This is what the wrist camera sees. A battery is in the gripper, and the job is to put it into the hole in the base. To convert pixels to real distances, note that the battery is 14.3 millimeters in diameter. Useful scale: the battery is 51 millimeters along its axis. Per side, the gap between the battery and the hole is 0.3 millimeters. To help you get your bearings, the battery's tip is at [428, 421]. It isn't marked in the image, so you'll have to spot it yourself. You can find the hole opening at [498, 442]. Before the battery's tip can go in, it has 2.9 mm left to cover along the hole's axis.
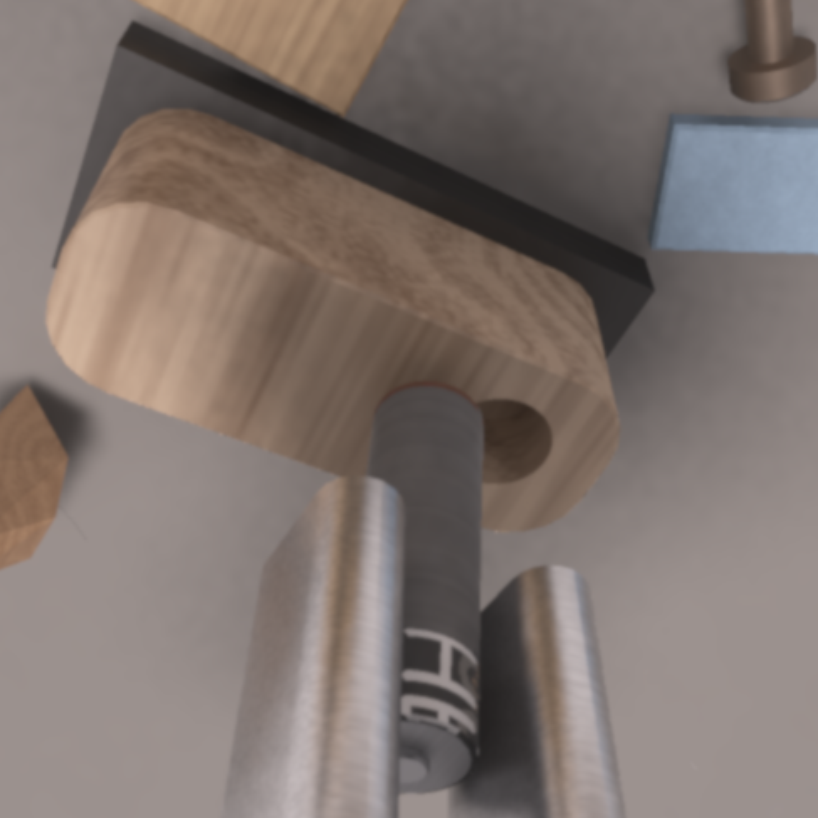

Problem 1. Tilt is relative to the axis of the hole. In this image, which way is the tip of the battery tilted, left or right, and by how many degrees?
Right, 3 degrees
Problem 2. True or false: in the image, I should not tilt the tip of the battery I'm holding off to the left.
False
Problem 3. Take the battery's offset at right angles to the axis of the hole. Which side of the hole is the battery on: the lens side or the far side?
the lens side
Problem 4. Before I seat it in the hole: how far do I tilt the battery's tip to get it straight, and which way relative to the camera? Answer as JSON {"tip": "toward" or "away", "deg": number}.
{"tip": "away", "deg": 3}
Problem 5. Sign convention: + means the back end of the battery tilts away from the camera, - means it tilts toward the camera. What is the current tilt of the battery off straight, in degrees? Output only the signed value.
+3
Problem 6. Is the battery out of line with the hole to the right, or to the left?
left
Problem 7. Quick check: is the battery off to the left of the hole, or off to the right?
It's off to the left.
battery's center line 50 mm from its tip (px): [404, 758]
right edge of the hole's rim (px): [552, 440]
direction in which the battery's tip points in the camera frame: [0.05, -0.70, 0.71]
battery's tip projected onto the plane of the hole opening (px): [428, 408]
